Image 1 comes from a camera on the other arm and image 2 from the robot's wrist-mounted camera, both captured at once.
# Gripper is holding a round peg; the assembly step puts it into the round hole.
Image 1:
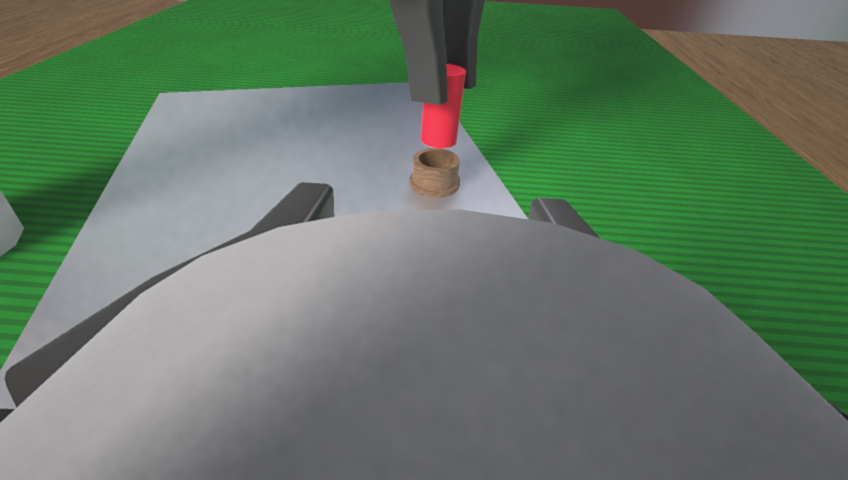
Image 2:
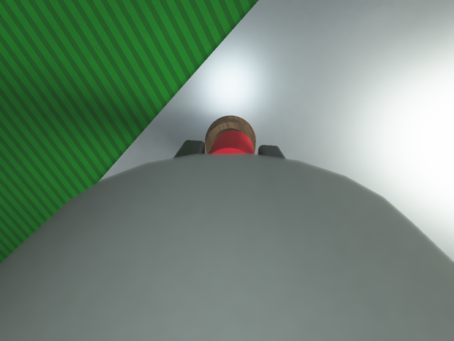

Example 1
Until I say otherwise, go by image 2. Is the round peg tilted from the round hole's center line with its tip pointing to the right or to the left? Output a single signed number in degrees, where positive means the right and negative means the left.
+2

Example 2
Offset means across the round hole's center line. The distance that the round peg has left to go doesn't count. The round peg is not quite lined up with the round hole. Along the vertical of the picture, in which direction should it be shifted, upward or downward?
Downward

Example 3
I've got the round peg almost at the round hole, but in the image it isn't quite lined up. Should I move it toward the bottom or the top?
bottom

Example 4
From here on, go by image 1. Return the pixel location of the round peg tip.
[438, 140]

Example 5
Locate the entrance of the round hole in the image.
[436, 158]

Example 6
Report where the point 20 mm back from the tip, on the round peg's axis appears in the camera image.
[441, 112]

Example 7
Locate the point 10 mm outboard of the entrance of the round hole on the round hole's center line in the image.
[437, 146]

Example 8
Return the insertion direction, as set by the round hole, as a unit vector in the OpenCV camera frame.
[-0.04, 0.78, 0.63]

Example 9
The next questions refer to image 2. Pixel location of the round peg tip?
[232, 150]

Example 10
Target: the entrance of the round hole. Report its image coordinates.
[230, 147]

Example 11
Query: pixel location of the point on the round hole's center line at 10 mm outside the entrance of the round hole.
[230, 150]

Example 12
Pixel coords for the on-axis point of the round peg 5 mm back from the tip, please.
[232, 152]

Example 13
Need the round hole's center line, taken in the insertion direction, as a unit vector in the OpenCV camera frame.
[0.01, -0.32, 0.95]

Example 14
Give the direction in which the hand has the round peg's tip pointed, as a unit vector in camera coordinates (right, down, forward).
[0.05, -0.31, 0.95]

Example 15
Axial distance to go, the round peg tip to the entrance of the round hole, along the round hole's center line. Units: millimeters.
15.8 mm

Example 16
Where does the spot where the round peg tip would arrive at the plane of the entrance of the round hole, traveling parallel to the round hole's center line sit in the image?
[232, 144]

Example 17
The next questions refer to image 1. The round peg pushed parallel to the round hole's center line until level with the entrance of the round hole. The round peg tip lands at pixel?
[437, 160]

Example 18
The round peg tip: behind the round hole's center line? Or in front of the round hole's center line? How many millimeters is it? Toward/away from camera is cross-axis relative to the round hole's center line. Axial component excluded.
in front, 2.0 mm
